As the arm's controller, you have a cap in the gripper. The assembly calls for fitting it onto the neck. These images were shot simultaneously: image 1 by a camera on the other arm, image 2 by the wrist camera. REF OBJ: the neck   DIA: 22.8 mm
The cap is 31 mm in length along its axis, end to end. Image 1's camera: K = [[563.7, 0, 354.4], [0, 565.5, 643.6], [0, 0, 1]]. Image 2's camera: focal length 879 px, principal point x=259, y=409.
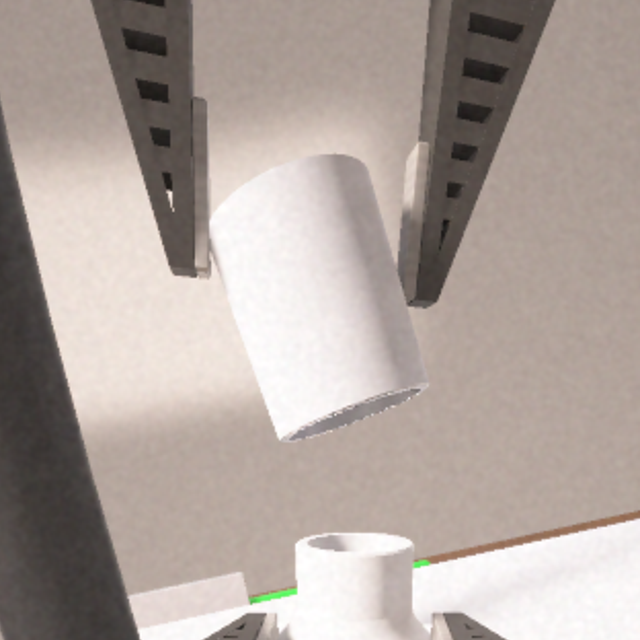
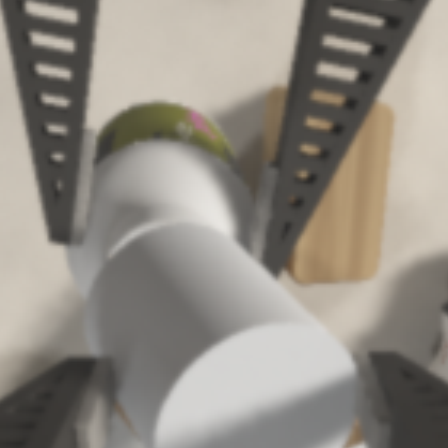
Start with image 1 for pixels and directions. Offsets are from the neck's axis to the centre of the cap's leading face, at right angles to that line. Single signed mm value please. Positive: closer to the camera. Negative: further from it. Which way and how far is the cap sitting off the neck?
3.9
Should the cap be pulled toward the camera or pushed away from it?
pushed
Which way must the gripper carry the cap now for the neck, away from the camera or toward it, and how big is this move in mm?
Away from the camera, 3.9 mm.
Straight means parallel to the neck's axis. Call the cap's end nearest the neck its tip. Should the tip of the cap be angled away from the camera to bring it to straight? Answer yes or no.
yes
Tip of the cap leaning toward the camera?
Yes
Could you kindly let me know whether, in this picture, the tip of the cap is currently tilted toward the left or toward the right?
The tip is tilted toward the right.
